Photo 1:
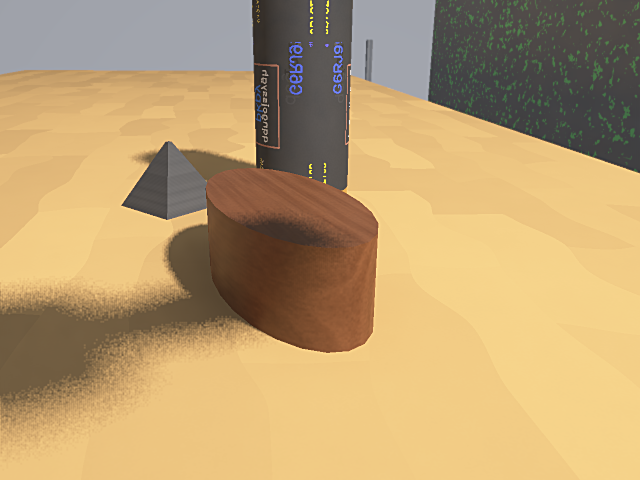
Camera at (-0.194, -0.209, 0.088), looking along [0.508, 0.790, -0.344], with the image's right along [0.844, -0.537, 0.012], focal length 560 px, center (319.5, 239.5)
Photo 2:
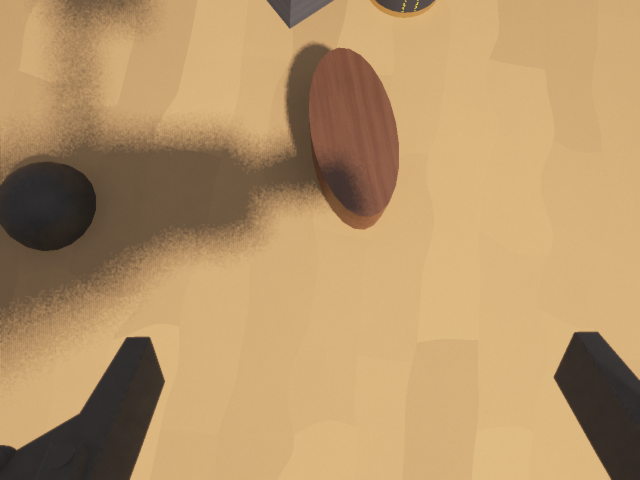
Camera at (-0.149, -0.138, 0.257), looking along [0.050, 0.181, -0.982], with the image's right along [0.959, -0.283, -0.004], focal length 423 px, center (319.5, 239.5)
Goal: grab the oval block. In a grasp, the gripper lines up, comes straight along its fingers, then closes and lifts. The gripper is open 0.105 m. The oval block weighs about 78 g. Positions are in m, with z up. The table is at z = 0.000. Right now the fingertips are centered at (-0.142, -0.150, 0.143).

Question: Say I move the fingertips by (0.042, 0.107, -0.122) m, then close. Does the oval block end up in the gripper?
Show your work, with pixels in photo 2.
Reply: Open fingertips: (266, 141) and (443, 138)
Their height above the table: 0.021 m
Way in: clear.
The fingers overlap it by 0.026 m from their tips.
Width at the pads: 0.049 m
Once gripped, the pads press on it head-on.
Weight: about 78 g
Center of mass: (351, 141)
The pads can hold that.
Answer: Yes

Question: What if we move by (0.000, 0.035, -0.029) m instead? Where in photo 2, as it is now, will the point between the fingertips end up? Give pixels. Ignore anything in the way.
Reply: (322, 250)

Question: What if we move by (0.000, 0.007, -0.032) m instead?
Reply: (345, 328)

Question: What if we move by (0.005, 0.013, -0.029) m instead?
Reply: (354, 307)

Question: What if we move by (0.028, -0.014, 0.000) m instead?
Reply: (482, 380)

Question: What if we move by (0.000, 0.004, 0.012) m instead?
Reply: (360, 346)

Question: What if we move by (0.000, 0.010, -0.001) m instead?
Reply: (348, 320)
